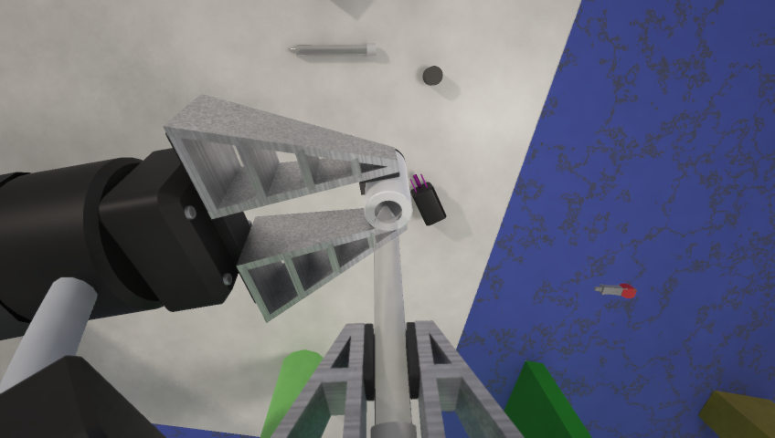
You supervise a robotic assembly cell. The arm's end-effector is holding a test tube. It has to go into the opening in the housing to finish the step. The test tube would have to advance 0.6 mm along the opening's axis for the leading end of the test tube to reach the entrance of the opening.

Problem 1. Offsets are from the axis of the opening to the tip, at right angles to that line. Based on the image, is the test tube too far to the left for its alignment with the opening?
Yes
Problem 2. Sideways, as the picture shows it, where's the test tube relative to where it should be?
Too far left
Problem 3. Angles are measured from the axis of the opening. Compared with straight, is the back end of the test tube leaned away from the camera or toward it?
Away from the camera
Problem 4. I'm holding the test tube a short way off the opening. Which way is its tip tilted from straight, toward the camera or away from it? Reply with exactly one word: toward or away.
toward
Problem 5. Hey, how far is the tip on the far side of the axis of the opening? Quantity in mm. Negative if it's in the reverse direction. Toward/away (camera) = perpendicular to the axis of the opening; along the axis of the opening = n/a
-2
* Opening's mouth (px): [388, 212]
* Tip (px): [385, 207]
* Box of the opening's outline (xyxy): [374, 200, 402, 223]
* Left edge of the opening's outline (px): [374, 212]
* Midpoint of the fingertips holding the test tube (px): [390, 334]
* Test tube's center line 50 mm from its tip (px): [389, 326]
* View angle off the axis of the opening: 34 degrees
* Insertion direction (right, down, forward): [-0.03, -0.57, 0.82]
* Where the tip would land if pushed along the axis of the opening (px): [385, 207]
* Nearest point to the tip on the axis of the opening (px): [388, 213]
